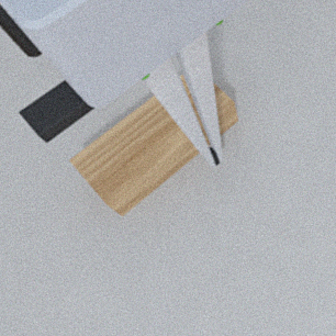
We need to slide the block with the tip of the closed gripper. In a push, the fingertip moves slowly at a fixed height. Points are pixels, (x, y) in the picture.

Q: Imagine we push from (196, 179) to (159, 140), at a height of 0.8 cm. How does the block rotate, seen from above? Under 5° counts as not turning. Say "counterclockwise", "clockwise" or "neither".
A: neither
